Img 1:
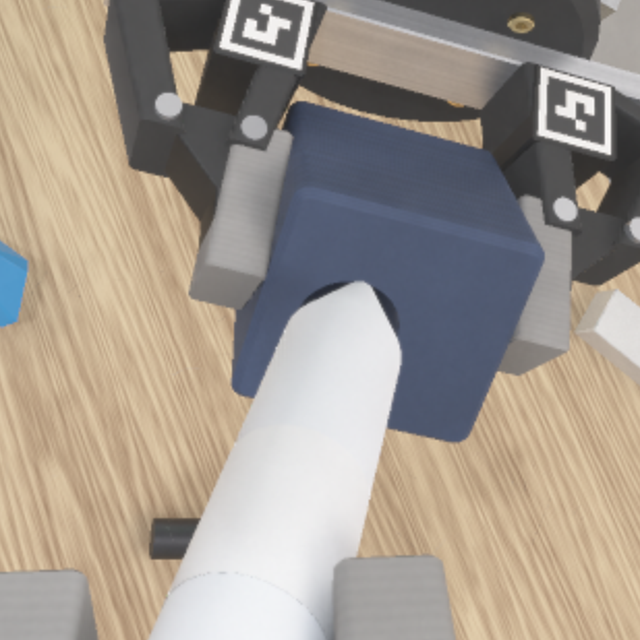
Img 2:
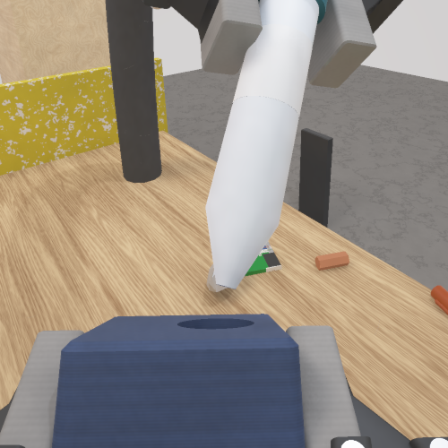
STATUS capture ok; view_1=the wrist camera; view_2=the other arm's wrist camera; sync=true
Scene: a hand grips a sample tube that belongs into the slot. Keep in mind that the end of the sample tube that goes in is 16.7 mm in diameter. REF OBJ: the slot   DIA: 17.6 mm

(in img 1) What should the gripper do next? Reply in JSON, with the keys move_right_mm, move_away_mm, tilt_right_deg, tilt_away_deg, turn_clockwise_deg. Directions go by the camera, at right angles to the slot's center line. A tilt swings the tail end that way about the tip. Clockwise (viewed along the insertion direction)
{"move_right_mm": -3.0, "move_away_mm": 11.5, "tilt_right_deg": 15, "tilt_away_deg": 2, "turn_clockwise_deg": 0}
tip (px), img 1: (360, 293)
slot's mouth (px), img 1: (346, 327)
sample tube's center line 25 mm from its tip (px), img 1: (326, 396)
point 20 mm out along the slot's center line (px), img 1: (356, 407)
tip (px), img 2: (225, 286)
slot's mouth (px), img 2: (215, 323)
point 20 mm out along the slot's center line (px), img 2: (215, 232)
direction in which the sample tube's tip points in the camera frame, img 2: [-0.24, 0.89, -0.39]
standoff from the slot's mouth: 8.3 mm
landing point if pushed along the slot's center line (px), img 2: (226, 330)
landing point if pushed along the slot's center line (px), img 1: (355, 265)
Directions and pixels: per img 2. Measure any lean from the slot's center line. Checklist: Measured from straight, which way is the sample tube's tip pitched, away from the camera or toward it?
The tip is pitched 5° toward the camera.
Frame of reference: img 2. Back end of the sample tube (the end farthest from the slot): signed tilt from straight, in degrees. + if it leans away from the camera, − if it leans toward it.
5°
